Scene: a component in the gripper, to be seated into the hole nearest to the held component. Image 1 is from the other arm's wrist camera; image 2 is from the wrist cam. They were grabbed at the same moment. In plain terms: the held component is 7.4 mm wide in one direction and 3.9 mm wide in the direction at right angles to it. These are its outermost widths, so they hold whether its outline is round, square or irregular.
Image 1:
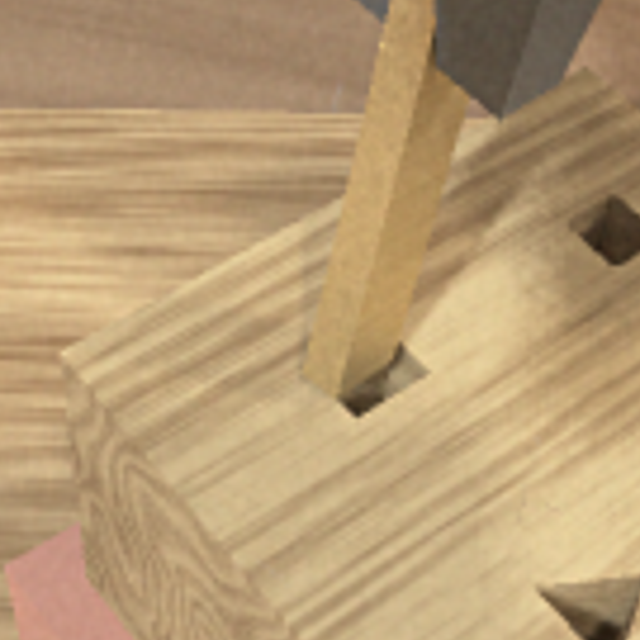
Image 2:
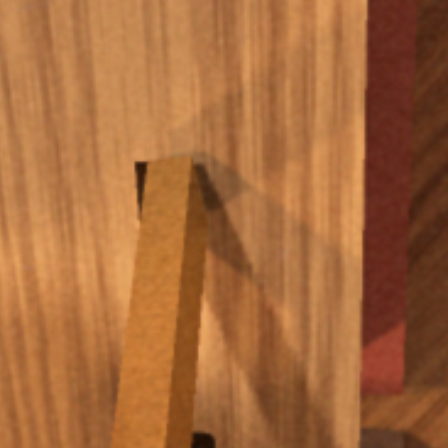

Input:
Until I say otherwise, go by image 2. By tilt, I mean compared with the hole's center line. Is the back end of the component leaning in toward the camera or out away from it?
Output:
away
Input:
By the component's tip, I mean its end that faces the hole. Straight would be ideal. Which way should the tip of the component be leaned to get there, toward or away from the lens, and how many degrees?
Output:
Away from the lens, 9°
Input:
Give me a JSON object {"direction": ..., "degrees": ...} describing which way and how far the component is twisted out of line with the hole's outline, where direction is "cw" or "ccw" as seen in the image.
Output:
{"direction": "ccw", "degrees": 8}
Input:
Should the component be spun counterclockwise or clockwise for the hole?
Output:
Clockwise
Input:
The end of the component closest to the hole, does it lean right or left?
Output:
It leans left.
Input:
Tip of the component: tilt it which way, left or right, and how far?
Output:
3° to the right
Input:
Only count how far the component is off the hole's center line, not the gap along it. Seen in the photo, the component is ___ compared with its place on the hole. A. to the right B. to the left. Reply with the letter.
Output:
A
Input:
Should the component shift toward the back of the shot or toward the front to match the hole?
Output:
Toward the back
